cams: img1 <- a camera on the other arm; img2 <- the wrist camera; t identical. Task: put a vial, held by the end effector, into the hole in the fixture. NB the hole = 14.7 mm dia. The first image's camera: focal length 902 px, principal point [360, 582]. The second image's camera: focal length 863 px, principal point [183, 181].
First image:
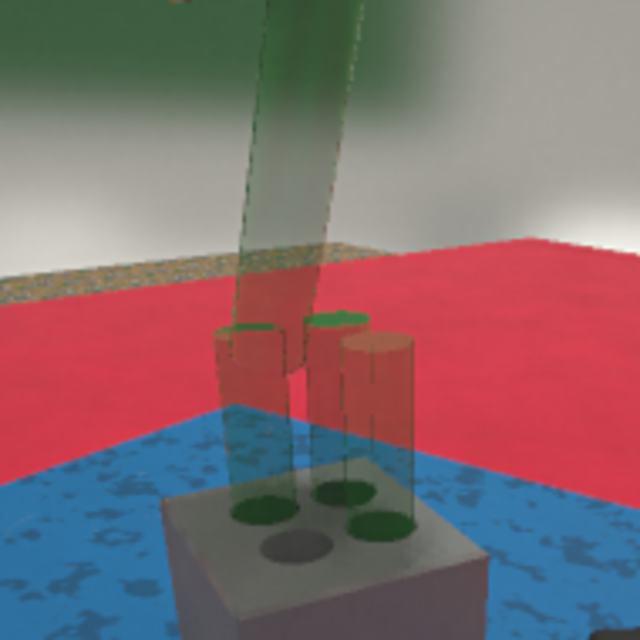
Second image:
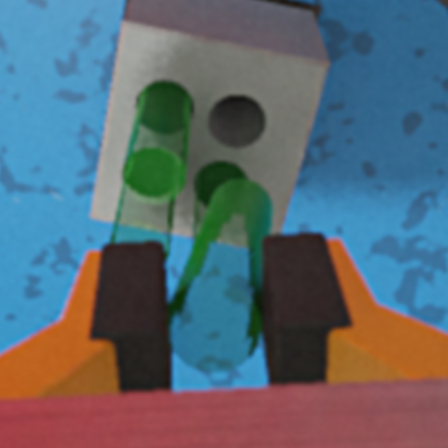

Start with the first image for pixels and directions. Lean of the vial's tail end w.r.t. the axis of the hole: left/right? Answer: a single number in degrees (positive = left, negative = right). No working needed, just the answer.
-12

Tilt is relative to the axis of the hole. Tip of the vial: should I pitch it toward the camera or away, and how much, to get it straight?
Toward, 11°

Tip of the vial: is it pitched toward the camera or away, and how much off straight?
Away, 11°

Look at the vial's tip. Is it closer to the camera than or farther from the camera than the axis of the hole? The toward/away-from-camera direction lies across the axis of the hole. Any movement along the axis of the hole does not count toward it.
Farther

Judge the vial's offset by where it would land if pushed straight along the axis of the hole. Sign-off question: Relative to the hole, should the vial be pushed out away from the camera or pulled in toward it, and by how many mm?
In toward the camera, 3.7 mm
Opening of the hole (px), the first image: [296, 546]
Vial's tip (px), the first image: [266, 358]
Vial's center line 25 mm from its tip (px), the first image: [285, 218]
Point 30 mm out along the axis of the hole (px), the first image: [285, 399]
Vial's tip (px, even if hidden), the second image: [241, 208]
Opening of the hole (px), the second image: [236, 121]
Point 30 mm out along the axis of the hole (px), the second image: [239, 175]
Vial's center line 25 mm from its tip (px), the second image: [233, 240]
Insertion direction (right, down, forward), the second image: [0.04, -0.45, 0.89]
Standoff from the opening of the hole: 36.5 mm
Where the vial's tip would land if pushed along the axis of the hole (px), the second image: [238, 138]
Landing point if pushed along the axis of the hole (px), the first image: [281, 538]
